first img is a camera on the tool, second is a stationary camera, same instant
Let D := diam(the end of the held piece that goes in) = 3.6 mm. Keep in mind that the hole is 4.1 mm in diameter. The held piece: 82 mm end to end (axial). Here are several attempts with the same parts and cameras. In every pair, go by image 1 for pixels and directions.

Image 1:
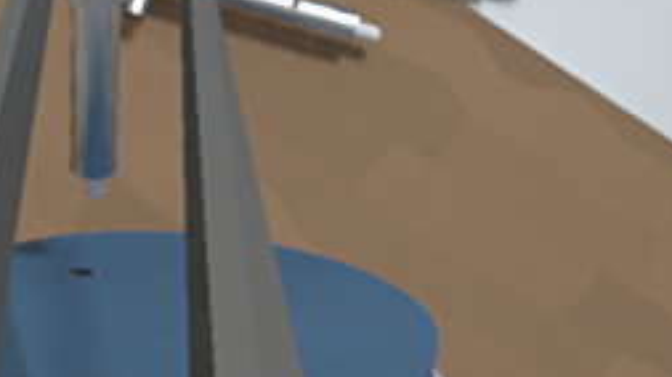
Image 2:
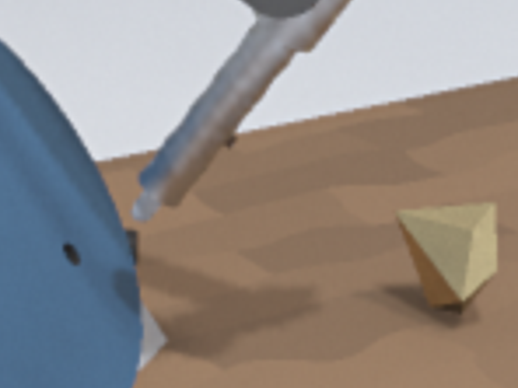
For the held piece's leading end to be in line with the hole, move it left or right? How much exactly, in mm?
Left, 1.1 mm

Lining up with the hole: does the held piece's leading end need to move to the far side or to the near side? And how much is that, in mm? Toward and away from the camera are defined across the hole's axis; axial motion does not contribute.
Near side, 0.3 mm

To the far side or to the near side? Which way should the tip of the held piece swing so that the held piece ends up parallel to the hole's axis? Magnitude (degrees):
Near side, 19.7°

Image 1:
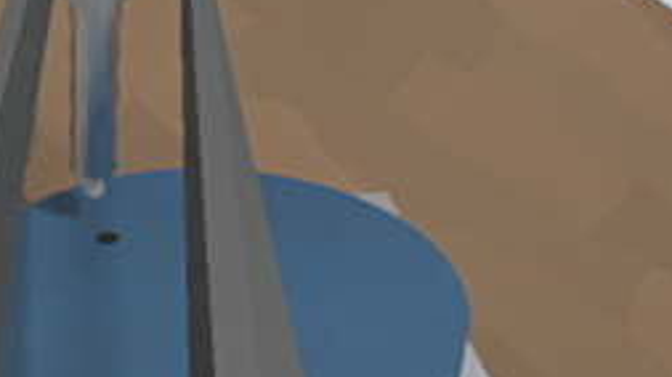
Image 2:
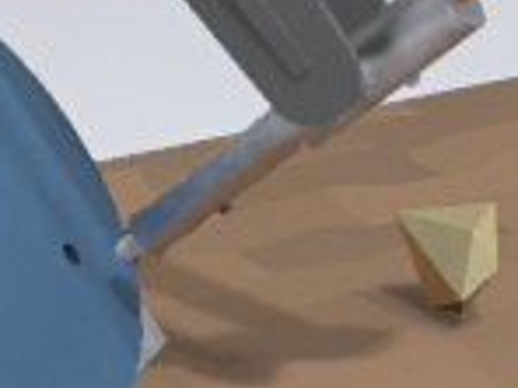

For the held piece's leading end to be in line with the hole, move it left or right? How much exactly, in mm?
Right, 2.4 mm

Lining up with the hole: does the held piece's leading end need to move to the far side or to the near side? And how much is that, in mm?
Near side, 4.2 mm

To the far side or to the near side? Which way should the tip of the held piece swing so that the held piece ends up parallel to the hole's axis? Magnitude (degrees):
Near side, 6.1°

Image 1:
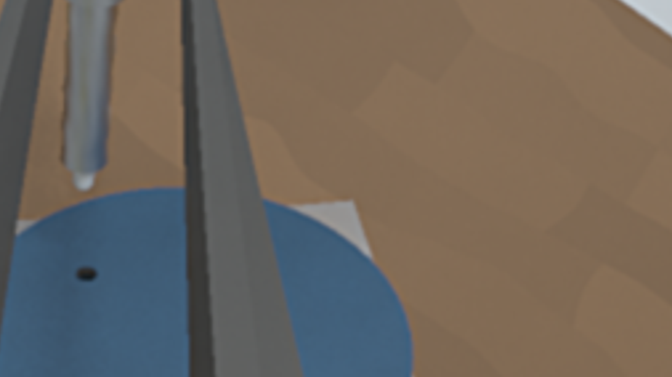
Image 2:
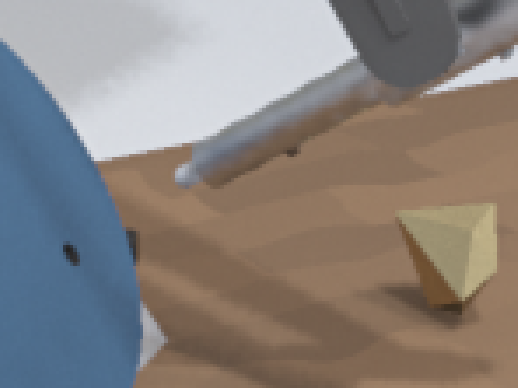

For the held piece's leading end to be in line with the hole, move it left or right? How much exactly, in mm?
Right, 0.1 mm

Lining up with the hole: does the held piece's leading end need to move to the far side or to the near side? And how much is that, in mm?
Far side, 1.3 mm

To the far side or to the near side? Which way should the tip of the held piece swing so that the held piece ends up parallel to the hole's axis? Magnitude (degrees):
Far side, 2.2°
